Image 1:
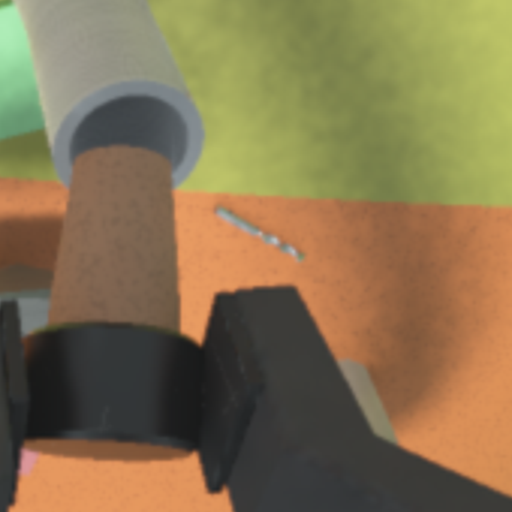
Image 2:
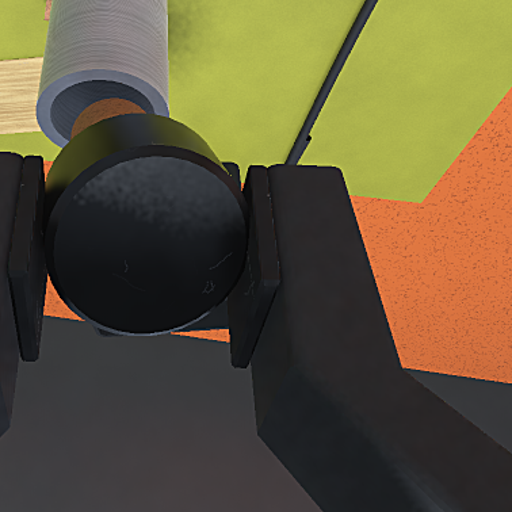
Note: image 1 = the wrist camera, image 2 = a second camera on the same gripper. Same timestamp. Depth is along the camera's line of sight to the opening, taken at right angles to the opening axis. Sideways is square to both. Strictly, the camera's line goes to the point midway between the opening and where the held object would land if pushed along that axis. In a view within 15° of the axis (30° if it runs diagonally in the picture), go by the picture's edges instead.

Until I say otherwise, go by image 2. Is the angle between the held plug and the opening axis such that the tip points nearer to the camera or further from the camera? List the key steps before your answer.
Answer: If it were straight, the held plug would be seen about 50° from end-on
It's seen about 19° from end-on
Its rear end leans 50 - 19 = 31° nearer to the camera, so its tip points further from the camera
Final answer: Further

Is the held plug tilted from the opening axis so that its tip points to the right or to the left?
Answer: Left

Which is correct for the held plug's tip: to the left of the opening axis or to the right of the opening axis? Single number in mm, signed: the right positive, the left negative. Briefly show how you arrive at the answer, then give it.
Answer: Tip at (112, 138), opening at (102, 117)
Gap along the axis ≈ 4.7 mm
Pushed straight in, it lands at (114, 117)
Its miss has a component of 11.3 px to the right
Scale that way ≈ 5.97 px/mm
Offset = 11.3 / 5.97 = 1.9 mm
Final answer: 1.9

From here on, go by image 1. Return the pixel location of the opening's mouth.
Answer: (129, 147)

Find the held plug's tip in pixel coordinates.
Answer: (122, 167)

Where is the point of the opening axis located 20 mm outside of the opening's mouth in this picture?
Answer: (158, 236)

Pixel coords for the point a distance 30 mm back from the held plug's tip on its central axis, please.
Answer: (109, 380)

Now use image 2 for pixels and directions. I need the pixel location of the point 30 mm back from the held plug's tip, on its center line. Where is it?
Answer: (139, 214)

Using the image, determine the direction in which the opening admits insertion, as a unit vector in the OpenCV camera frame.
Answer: [0.00, -0.74, 0.67]

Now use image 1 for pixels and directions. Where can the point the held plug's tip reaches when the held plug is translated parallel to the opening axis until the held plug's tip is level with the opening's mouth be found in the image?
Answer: (116, 147)

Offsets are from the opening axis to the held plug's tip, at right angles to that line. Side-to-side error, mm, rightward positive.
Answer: -1.8 mm

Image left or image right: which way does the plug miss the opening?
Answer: Image left
